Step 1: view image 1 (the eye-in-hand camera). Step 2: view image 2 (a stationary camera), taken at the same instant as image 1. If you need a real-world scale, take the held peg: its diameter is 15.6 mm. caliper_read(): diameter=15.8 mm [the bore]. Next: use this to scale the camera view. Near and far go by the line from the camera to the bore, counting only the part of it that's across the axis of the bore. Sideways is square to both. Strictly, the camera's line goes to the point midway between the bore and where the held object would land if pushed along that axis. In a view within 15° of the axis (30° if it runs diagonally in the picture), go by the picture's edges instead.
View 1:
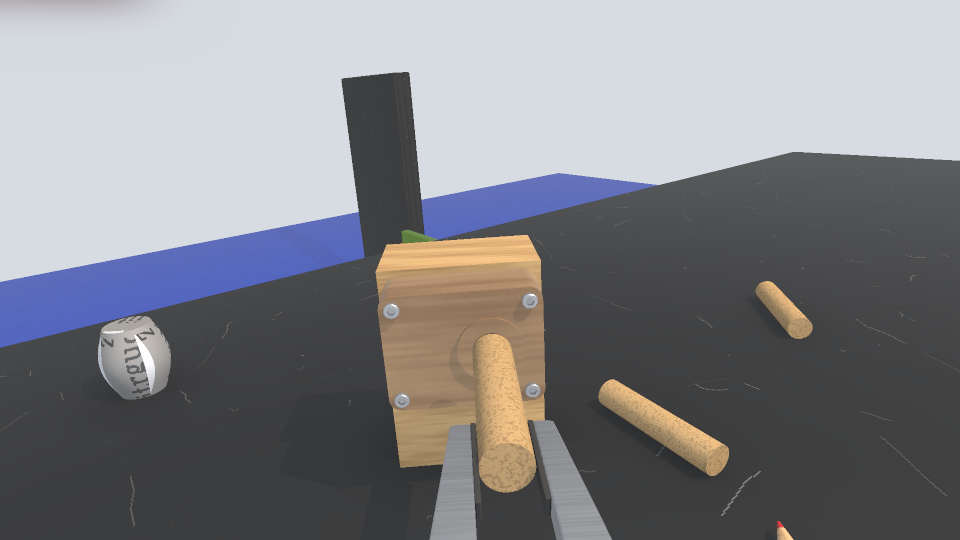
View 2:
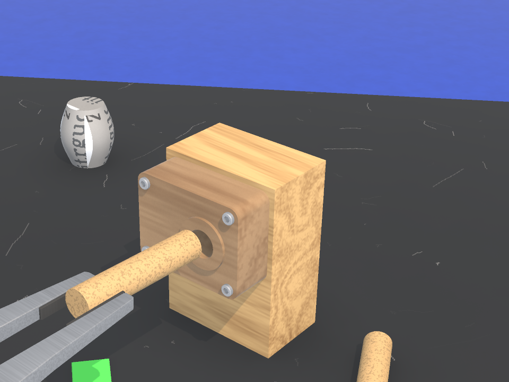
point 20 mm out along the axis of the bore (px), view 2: (173, 260)

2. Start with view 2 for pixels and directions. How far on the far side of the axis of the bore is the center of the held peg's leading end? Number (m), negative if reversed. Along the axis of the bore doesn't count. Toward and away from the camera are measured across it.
-0.002

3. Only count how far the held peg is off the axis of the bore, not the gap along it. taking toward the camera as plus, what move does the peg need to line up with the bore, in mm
-2 mm
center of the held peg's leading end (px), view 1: (492, 352)
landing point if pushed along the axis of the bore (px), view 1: (490, 343)
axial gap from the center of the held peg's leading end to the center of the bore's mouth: 0.008 m
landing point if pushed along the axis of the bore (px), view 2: (200, 238)
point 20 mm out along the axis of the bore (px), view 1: (495, 374)
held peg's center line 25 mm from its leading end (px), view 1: (496, 382)

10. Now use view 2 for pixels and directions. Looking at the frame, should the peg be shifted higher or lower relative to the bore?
Lower
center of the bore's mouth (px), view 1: (491, 350)
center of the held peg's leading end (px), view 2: (189, 244)
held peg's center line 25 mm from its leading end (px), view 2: (153, 264)
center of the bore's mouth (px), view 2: (200, 244)
